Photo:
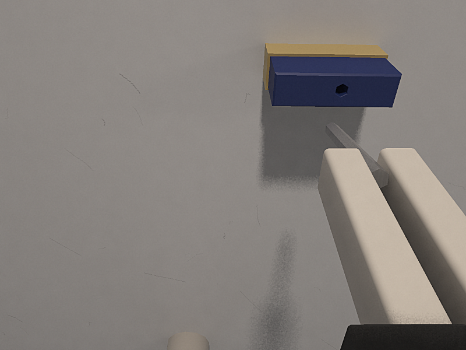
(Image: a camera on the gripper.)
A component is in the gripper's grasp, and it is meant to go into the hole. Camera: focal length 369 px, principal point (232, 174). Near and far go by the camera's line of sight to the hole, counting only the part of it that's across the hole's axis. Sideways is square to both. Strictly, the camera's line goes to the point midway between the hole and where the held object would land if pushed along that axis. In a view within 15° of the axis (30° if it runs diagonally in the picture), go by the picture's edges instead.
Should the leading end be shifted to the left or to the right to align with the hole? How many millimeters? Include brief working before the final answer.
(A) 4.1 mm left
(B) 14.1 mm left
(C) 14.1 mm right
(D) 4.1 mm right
Leading end at (331, 128), hole at (341, 90)
Gap along the axis ≈ 35.7 mm
Pushed straight in, it lands at (318, 99)
Its miss has a component of 25.2 px to the left
Scale that way ≈ 1.79 px/mm
Offset = 25.2 / 1.79 = 14.1 mm
Final answer: C
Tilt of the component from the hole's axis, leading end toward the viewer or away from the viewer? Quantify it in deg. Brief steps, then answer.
If it were straight, the component would be seen about 32° from end-on
It's seen about 17° from end-on
Its rear end leans 32 - 17 = 15° toward the viewer, so its leading end points away from the viewer
Final answer: 15° away
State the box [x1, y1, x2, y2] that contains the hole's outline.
[335, 84, 348, 96]
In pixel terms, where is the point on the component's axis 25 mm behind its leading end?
(342, 140)
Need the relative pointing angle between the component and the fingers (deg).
17
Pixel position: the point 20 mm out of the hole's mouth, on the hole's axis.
(351, 105)
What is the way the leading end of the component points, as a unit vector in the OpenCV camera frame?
[0.06, -0.33, 0.94]
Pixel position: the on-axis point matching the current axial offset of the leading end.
(359, 118)
